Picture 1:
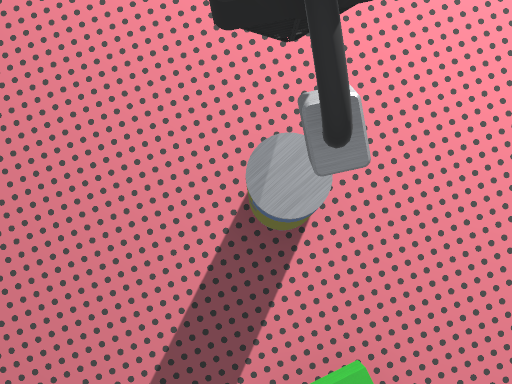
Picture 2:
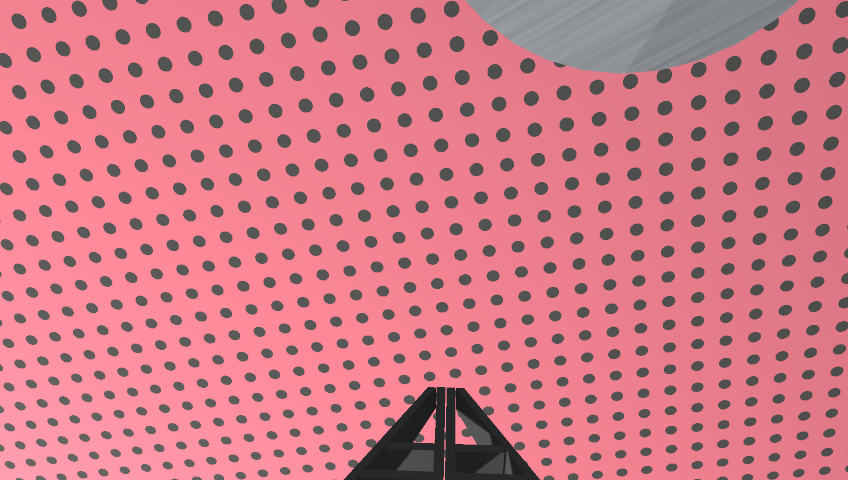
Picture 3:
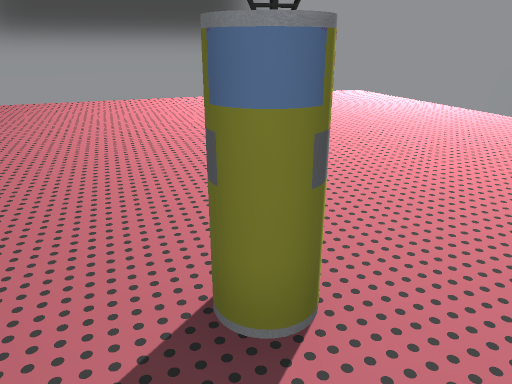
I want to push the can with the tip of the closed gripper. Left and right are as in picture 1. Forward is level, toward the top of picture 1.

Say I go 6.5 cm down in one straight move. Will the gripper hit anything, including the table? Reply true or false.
false
